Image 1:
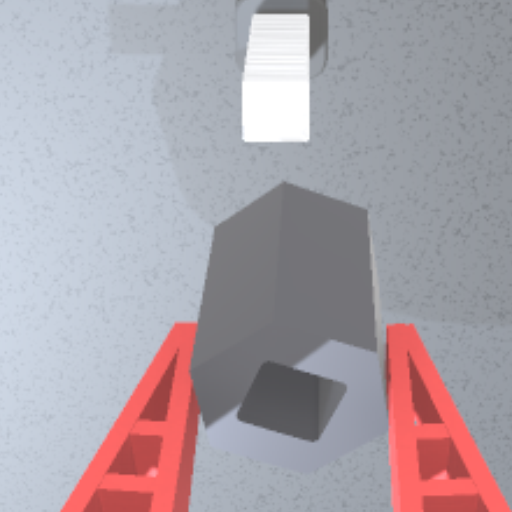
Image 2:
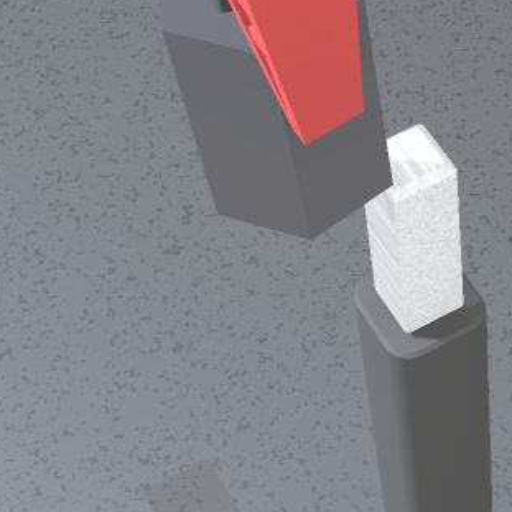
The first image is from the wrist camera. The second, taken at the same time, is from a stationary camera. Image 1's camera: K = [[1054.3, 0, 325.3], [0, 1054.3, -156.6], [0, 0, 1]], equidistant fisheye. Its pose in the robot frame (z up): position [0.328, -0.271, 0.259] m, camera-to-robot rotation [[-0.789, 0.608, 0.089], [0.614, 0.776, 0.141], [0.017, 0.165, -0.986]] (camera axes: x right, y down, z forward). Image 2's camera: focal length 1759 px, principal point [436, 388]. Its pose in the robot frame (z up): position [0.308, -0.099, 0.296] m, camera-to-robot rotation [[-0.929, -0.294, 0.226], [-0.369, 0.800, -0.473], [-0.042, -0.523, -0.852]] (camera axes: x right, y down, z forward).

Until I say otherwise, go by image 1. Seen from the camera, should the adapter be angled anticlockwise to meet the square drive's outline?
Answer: Yes
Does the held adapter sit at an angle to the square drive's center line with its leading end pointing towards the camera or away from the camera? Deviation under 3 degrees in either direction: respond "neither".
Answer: neither
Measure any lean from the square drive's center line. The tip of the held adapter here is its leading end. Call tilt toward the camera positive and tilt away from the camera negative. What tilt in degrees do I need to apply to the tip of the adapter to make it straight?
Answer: -2°
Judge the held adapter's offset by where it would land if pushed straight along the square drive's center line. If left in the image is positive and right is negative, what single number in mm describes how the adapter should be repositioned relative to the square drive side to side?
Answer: +3.8 mm
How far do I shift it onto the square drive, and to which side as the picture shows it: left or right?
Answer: 3.8 mm to the left
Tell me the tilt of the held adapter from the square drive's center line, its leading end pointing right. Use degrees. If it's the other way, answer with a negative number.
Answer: 1
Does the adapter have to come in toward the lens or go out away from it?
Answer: in
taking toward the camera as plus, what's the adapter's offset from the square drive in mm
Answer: -15.2 mm
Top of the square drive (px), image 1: [275, 115]
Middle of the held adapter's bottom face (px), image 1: [297, 253]
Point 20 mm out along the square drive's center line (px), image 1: [271, 181]
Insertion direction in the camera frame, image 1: [-0.02, -0.17, 0.99]
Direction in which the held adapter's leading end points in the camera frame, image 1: [0.00, -0.20, 0.98]
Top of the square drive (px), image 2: [406, 157]
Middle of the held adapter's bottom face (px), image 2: [300, 161]
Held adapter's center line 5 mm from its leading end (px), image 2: [294, 134]
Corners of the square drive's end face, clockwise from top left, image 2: [364, 149], [418, 123], [449, 164], [395, 191]
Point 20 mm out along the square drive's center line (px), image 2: [397, 48]
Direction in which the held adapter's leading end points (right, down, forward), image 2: [0.08, 0.52, 0.85]
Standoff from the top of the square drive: 12.5 mm
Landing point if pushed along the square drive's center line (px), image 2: [311, 225]
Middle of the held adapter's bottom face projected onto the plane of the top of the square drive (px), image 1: [298, 209]
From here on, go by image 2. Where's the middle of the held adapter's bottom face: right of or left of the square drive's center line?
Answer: Left
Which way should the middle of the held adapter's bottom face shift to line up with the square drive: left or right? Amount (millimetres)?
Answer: 12.9 mm right
